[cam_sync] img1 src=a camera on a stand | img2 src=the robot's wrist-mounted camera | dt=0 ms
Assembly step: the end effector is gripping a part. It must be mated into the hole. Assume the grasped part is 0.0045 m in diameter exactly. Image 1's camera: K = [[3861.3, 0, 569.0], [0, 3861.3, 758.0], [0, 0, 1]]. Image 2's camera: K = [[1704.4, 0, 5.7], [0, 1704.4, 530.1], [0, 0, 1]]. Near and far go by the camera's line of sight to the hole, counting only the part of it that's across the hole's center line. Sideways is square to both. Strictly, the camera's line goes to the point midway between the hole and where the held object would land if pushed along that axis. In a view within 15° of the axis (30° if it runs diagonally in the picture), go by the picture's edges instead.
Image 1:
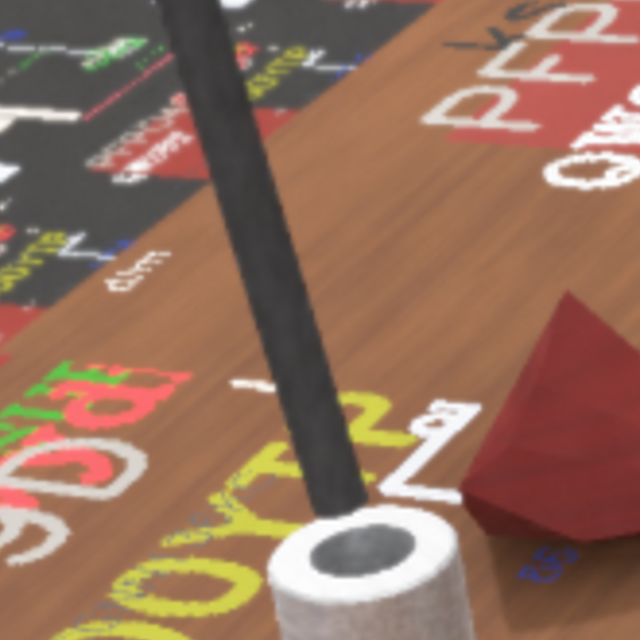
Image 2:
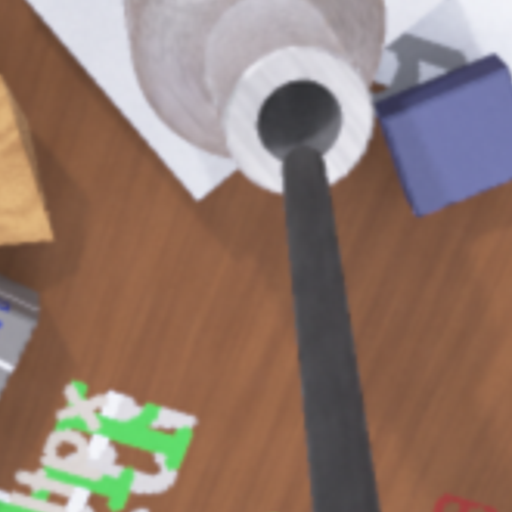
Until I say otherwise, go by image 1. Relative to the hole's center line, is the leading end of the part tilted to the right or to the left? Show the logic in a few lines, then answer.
Leading end at (340, 503)
30 mm back along its center line: (238, 167)
If it were straight, that would be at (272, 150)
The difference has a component of 36.5 px to the left
At about 13.46 px/mm, that's 36.5 / 13.46 = 2.7 mm
Its tail end leans asin(2.7 / 30) = 5° that way, so its leading end points to the right
So: Right
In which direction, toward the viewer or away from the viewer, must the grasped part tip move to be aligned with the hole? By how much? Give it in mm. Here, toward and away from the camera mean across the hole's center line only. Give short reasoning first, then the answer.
Image 1: leading end at (340, 503), hole at (362, 550)
Image 2: leading end at (303, 167), hole at (299, 122)
Let g be the gap along the axis, d the offset away from image 1's camera, and s the offset to the right in image 1
s ≈ -1.0 mm
In image 1 it looks 4.0 mm out along the axis: 0.89 g + 0.46 d = 4.0
In image 2 it looks 4.2 mm out along the axis: 0.27 g - 0.95 d + 0.19 s = 4.2
Solving: g = 6.0 mm, d = -2.9 mm
So: Away, 2.9 mm
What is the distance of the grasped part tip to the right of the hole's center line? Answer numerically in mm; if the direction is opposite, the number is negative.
-1.0
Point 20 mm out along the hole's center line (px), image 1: (319, 325)
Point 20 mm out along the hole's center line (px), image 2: (324, 175)
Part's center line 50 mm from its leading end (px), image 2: (332, 395)
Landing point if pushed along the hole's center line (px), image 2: (296, 152)
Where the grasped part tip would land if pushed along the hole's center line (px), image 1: (353, 570)
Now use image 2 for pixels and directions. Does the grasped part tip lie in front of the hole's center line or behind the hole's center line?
Behind
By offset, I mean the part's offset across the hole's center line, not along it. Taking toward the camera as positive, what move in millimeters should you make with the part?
2.7 mm
